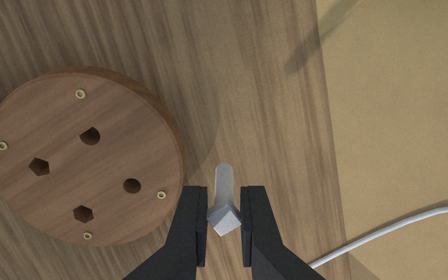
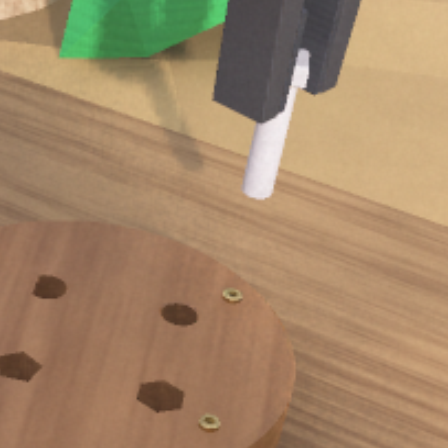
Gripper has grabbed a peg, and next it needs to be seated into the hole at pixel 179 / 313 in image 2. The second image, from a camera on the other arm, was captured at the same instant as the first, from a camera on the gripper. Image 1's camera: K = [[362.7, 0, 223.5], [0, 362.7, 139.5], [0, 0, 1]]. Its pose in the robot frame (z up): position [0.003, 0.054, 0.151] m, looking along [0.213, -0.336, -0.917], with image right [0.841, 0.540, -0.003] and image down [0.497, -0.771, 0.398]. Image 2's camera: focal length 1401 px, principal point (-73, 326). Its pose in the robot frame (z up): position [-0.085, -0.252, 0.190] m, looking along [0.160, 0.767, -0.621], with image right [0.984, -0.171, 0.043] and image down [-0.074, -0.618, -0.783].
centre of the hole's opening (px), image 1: (131, 186)
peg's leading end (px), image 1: (224, 170)
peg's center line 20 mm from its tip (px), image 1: (224, 197)
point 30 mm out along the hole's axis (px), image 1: (112, 229)
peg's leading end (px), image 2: (256, 191)
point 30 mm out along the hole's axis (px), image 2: (203, 191)
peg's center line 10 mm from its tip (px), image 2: (265, 153)
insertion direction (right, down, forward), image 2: [-0.04, 0.78, 0.62]
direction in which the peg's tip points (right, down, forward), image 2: [-0.05, 0.78, 0.62]
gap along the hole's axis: 8 mm
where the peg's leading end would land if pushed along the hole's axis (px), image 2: (250, 219)
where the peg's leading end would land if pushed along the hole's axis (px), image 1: (224, 161)
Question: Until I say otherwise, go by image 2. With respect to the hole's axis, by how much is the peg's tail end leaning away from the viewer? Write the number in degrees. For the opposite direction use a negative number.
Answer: 0
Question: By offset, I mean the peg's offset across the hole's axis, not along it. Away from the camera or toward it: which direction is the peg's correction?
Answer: Toward the camera.
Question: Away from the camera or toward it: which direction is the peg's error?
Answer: Away from the camera.
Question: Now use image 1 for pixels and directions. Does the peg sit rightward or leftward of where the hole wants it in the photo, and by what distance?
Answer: Rightward, 36 mm
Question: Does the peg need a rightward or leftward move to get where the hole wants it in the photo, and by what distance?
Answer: Leftward, 36 mm
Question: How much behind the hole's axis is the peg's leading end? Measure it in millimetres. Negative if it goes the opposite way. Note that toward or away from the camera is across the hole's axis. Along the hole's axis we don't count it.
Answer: -22
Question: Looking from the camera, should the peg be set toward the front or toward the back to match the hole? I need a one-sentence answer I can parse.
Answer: It should be set toward the back.
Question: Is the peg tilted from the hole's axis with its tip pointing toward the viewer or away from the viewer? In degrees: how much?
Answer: 0 deg
